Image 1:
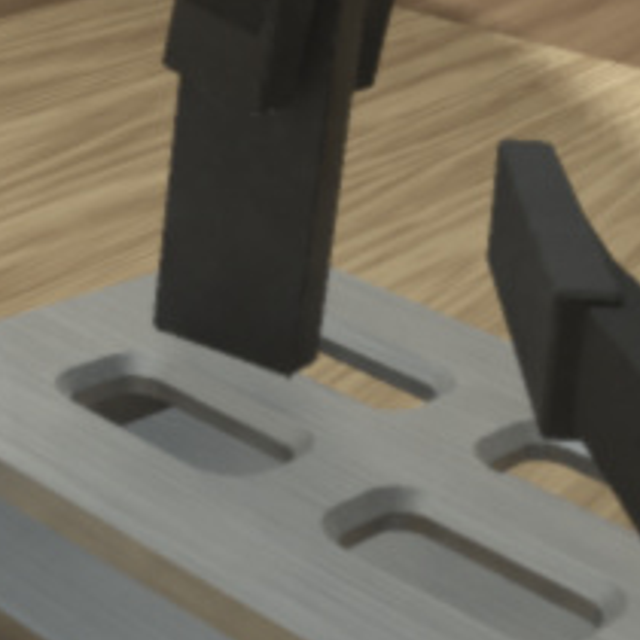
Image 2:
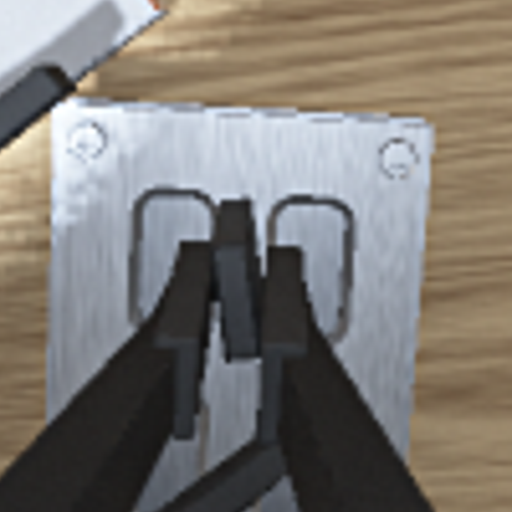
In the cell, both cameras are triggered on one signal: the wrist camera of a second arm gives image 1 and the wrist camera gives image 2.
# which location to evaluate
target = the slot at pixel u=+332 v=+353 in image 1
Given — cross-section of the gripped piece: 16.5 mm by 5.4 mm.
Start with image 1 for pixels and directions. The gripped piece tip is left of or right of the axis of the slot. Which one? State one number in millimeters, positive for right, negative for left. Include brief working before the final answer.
Tip at (233, 348), slot at (332, 353)
Gap along the axis ≈ 1.9 mm
Pushed straight in, it lands at (231, 366)
Its miss has a component of 98.4 px left
Scale that way ≈ 9.88 px/mm
Offset = 98.4 / 9.88 = 10.0 mm
Final answer: -10.0
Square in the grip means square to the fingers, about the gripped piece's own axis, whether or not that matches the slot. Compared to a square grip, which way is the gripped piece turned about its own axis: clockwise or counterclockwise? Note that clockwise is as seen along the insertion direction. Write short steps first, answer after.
Across its tip, its midline runs from (168, 325) to (301, 373)
Square in the fingers, that would run from (177, 321) to (292, 377)
So it's rolled about 11° counterclockwise
Final answer: counterclockwise
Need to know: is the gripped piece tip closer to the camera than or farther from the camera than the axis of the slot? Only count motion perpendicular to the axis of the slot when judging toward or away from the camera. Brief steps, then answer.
Tip at (233, 348), slot at (332, 353)
Gap along the axis ≈ 1.9 mm
Pushed straight in, it lands at (231, 366)
Its miss has a component of 25.7 px closer to the camera
Scale that way ≈ 4.08 px/mm
Offset = 25.7 / 4.08 = 6.3 mm
Final answer: closer
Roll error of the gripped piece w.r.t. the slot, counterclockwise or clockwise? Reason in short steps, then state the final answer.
Across its tip, its midline runs from (168, 325) to (301, 373)
Matched to the slot, that would run from (177, 321) to (292, 377)
So it's rolled about 11° counterclockwise
Final answer: counterclockwise
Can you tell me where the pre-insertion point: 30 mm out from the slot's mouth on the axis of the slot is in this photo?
(368, 75)
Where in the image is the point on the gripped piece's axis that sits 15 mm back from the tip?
(250, 208)
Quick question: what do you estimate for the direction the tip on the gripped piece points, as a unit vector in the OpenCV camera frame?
[-0.10, 0.95, 0.29]
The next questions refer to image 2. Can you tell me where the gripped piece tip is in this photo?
(242, 247)
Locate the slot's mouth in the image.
(308, 273)
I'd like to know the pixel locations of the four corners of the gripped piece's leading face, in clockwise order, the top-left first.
(222, 202), (249, 199), (262, 292), (235, 295)
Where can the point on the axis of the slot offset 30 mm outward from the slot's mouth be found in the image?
(313, 314)
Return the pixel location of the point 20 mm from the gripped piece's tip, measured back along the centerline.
(239, 272)
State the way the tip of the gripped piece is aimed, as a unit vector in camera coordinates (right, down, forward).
[0.04, -0.16, 0.99]
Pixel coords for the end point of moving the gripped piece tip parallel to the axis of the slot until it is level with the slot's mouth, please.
(242, 245)
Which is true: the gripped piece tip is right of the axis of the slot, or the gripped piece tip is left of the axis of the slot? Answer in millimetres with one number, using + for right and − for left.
-10.9
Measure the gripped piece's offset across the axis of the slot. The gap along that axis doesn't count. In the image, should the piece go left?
No
